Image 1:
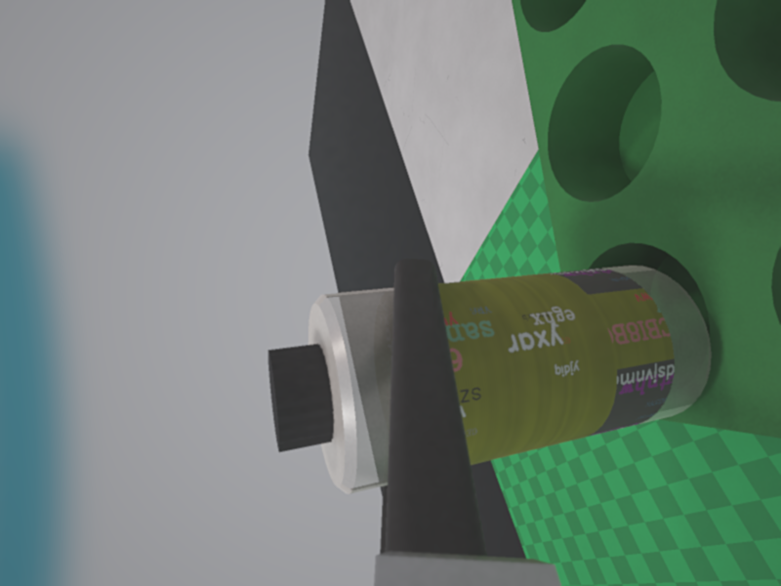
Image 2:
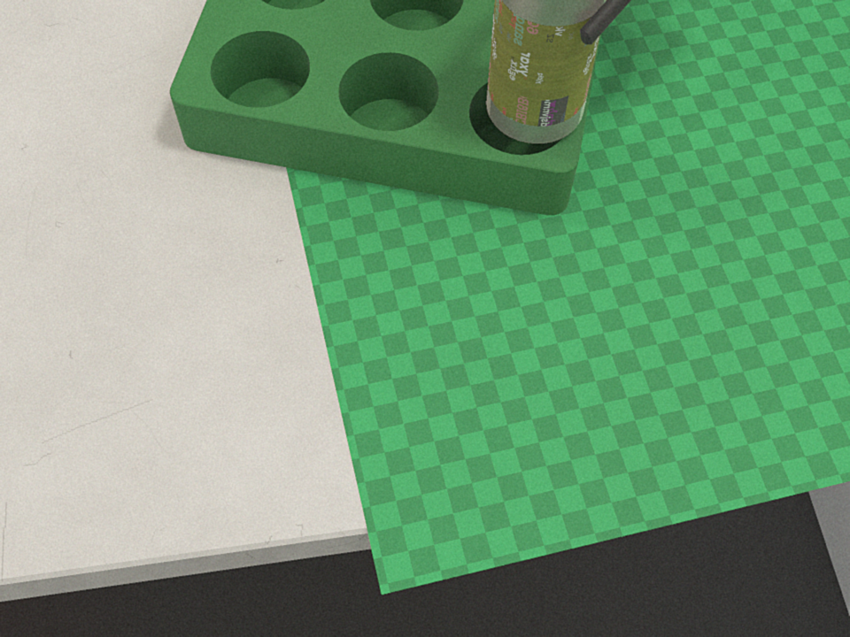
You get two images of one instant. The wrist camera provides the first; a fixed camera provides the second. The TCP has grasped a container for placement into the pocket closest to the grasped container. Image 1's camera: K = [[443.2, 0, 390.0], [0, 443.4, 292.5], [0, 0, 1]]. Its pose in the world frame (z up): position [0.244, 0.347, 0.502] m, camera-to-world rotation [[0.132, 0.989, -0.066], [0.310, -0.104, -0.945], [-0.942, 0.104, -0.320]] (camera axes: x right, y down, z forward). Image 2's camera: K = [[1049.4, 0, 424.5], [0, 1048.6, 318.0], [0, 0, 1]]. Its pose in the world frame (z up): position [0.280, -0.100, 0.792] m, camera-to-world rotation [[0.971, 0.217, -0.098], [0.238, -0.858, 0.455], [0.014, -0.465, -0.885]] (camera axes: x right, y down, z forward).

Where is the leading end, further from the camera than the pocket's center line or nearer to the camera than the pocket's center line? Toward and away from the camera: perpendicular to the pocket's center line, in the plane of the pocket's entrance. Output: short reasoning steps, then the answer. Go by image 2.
Image 2: leading end at (534, 107), pocket at (519, 113)
Image 1: leading end at (640, 340), pocket at (633, 319)
Let g be the gap along the axis, d the offset away from image 2's camera, and s the offset to the right in image 2
s ≈ 6.8 mm
In image 2 it looks 4.3 mm out along the axis: 0.63 g + 0.78 d - 0.01 s = 4.3
In image 1 it looks -0.6 mm out along the axis: 0.69 g - 0.73 d + 0.01 s = -0.6
Solving: g = 2.7 mm, d = 3.4 mm
So: further
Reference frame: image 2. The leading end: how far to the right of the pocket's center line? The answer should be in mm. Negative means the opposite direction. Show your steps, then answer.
Leading end at (534, 107), pocket at (519, 113)
Gap along the axis ≈ 2.7 mm
Pushed straight in, it lands at (534, 110)
Its miss has a component of 13.8 px to the right
Scale that way ≈ 2.03 px/mm
Offset = 13.8 / 2.03 = 6.8 mm
So: +6.8
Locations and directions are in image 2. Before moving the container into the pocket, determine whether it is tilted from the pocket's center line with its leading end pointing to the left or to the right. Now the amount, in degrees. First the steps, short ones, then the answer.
Leading end at (534, 107)
50 mm back along its center line: (545, 35)
If it were straight, that would be at (546, 35)
The difference has a component of 1.4 px to the left
At about 2.23 px/mm, that's 1.4 / 2.23 = 0.6 mm
Its tail end leans asin(0.6 / 50) = 1° that way, so its leading end points to the right
So: right, 1 deg
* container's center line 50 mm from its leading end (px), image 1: (504, 362)
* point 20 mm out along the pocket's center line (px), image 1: (584, 327)
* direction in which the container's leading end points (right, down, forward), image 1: [0.94, -0.09, 0.32]
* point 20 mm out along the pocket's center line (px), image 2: (523, 87)
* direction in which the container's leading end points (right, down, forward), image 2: [0.00, 0.47, 0.88]
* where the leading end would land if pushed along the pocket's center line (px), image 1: (646, 338)
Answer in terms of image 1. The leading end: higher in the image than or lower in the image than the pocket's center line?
lower
